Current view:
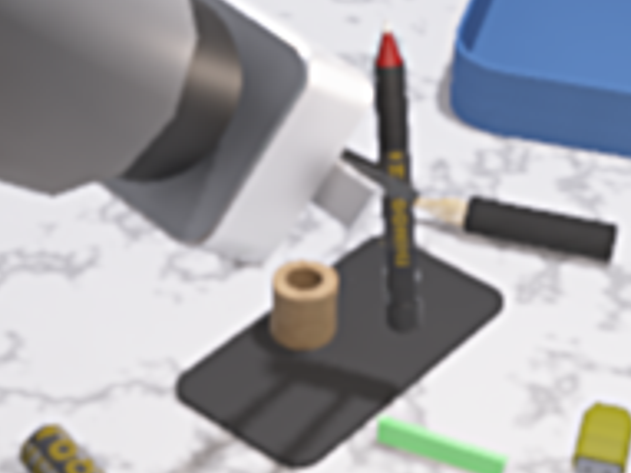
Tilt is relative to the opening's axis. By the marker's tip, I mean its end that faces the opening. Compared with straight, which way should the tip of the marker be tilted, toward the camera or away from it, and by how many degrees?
Away from the camera, 17°
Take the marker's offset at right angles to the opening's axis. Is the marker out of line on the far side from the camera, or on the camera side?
On the camera side, 26 mm.
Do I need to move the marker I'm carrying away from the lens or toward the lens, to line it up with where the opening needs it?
I need to move it away from the lens.
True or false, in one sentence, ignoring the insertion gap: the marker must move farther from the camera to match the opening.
True, it must move farther from the camera.
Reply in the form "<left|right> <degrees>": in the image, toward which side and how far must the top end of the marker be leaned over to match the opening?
right 6
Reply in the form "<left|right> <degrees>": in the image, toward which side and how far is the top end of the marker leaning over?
left 6
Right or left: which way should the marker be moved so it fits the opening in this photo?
left
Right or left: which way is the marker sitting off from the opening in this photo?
right
